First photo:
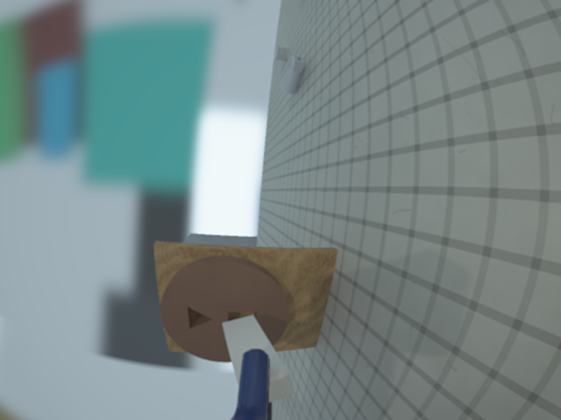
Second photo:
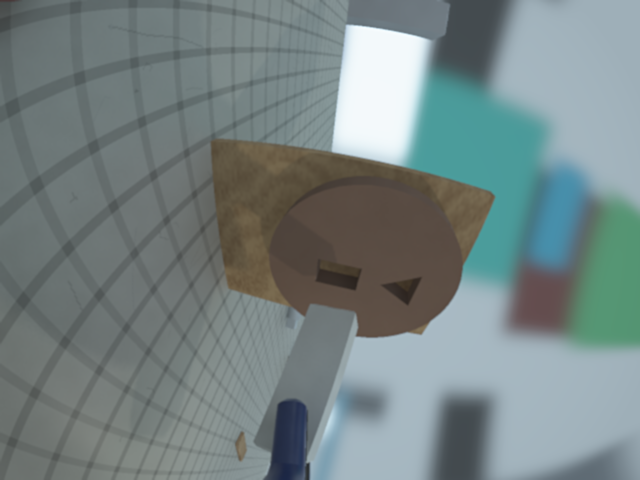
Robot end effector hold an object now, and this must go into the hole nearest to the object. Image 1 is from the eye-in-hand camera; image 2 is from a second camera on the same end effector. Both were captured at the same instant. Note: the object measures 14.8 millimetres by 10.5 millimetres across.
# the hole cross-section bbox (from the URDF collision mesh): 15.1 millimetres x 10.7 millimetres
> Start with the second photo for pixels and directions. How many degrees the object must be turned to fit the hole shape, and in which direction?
14° clockwise

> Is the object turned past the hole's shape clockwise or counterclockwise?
counterclockwise

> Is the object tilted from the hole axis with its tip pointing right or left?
Right

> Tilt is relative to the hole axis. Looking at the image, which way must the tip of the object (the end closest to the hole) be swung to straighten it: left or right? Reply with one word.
left

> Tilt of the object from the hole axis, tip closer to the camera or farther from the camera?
Closer

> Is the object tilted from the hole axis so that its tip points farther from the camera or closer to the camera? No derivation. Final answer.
Closer

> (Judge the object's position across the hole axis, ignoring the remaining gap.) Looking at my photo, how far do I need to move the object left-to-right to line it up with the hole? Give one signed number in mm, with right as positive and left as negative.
-2.5 mm

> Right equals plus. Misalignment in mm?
2.5 mm

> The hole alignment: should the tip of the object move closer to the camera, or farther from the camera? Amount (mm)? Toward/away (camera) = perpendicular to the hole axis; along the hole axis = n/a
Closer, 5.1 mm

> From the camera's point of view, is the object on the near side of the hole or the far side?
The far side.
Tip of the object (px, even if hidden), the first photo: [240, 327]
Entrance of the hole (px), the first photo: [242, 319]
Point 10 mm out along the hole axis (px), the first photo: [244, 331]
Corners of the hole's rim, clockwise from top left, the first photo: [228, 311], [257, 311], [256, 326], [228, 327]
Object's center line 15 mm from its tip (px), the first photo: [246, 342]
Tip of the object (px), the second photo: [335, 313]
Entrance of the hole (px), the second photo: [337, 275]
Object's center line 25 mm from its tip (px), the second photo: [310, 385]
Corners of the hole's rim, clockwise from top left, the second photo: [318, 258], [361, 268], [355, 290], [315, 281]
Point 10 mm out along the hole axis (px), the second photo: [332, 295]
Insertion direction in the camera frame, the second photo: [0.22, -0.55, 0.81]
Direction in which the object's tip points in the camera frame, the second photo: [0.32, -0.71, 0.63]
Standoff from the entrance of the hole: 12.8 mm
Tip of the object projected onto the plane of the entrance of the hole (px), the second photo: [341, 287]
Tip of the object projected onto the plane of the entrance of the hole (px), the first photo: [238, 312]

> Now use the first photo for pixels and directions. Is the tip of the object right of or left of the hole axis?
Left

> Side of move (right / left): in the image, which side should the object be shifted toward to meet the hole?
Right
